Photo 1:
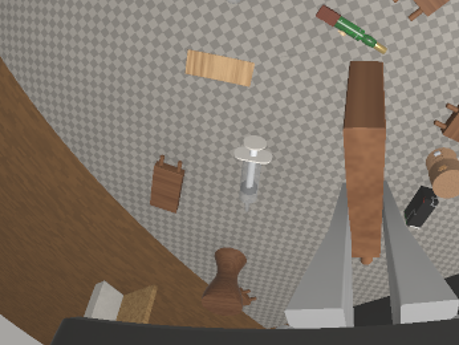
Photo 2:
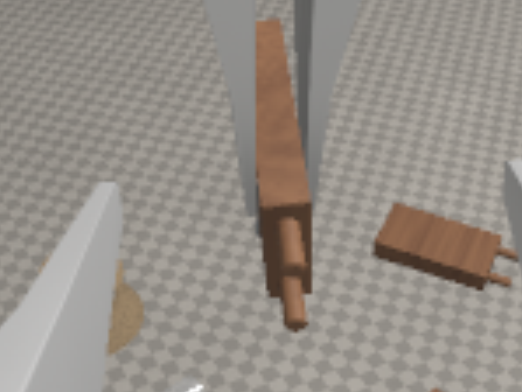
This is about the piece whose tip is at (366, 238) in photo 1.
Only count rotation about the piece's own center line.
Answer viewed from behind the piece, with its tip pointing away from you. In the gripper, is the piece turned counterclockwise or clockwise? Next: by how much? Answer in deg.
clockwise, 3 deg
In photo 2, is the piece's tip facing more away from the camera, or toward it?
toward
